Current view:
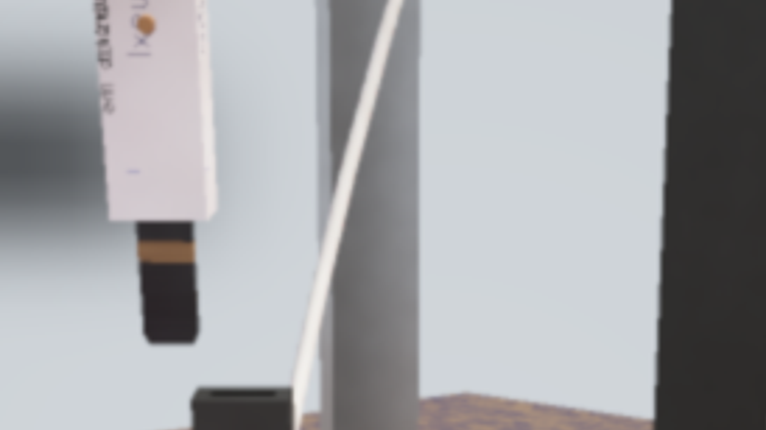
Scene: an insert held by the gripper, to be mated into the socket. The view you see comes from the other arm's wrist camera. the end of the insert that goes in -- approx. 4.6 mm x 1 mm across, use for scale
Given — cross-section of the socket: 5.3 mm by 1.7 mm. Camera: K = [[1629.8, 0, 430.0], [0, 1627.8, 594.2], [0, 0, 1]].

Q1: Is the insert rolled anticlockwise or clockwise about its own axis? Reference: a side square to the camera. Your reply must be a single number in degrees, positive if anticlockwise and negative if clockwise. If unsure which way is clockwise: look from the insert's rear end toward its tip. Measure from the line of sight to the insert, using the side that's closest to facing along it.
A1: -10.6
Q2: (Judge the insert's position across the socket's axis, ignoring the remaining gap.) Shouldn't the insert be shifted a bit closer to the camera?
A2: Yes
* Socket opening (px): (242, 393)
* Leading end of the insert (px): (172, 343)
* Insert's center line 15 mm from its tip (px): (161, 161)
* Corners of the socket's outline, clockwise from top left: (211, 390), (276, 390), (274, 396), (208, 396)
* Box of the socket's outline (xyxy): [208, 390, 276, 396]
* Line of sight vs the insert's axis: 76.1°
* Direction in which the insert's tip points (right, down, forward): [0.00, 0.92, 0.39]
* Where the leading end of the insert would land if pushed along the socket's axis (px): (173, 367)
